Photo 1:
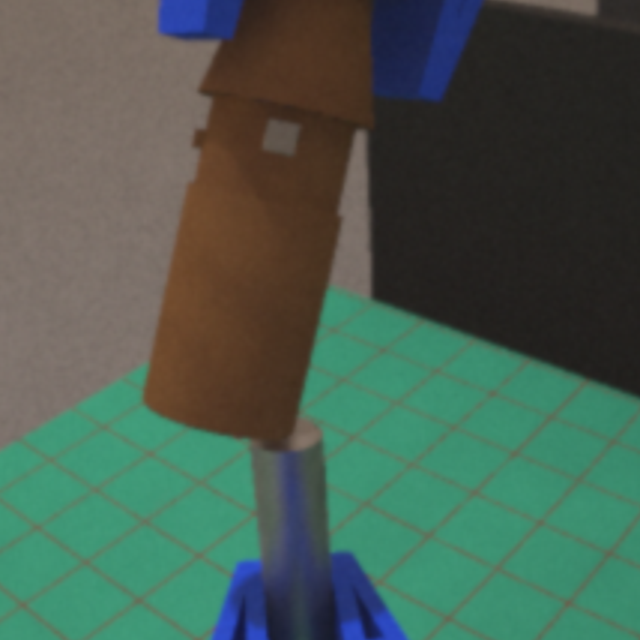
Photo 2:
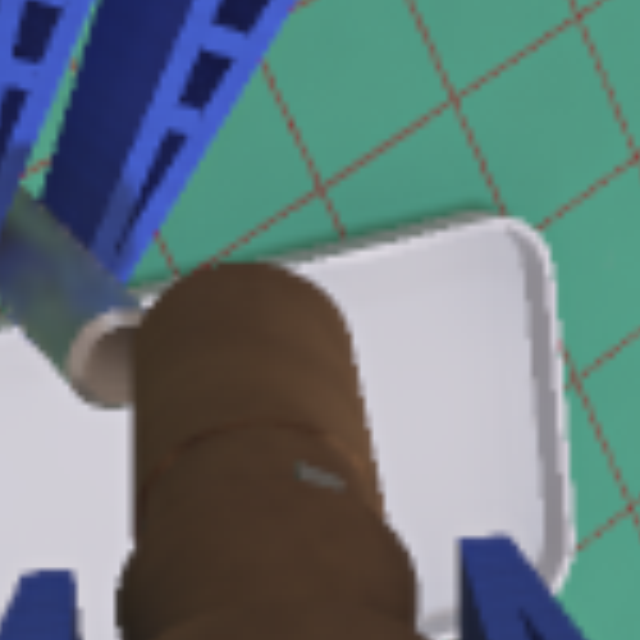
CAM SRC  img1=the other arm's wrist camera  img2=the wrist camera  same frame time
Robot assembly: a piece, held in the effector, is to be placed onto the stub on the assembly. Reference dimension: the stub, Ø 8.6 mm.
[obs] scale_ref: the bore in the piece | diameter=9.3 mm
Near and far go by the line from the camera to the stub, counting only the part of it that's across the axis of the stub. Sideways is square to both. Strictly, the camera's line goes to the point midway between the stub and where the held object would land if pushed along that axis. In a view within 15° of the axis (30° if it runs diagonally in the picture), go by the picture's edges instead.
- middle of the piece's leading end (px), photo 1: (217, 416)
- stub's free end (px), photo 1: (285, 427)
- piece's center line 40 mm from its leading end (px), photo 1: (296, 57)
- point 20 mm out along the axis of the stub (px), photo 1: (271, 260)
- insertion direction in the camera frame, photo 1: [0.09, 0.96, 0.26]
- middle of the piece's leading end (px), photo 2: (241, 359)
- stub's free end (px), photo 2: (124, 364)
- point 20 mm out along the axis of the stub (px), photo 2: (226, 474)
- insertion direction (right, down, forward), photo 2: [-0.36, -0.20, 0.91]
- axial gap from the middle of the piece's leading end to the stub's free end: 3.8 mm
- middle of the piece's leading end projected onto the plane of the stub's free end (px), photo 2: (222, 340)
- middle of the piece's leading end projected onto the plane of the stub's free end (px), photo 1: (221, 447)
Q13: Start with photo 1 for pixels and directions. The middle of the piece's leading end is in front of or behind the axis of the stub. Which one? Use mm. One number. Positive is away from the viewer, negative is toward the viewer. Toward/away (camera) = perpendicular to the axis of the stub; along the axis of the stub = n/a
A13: -3.6
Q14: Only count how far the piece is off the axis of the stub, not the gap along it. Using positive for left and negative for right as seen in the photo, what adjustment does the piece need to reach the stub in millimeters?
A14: -7.5 mm
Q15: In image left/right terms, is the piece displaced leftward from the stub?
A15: Yes
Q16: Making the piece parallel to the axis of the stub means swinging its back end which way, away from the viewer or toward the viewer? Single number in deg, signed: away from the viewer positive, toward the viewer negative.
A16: -11
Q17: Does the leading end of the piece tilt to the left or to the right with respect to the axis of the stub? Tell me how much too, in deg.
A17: left, 18 degrees
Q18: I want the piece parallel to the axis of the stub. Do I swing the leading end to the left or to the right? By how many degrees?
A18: right, 18 degrees
